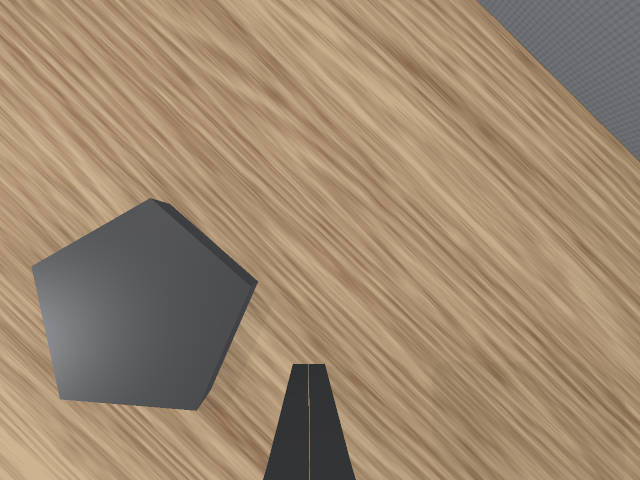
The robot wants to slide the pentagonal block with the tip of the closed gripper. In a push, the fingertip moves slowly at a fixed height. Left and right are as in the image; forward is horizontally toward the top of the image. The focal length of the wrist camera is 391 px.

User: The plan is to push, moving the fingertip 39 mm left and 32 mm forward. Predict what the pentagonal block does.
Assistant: It slides, and turns counterclockwise by about 20° (seen from above).

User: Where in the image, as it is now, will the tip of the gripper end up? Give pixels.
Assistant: (209, 290)

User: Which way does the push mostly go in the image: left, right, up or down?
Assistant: left

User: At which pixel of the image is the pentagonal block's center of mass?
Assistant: (149, 307)
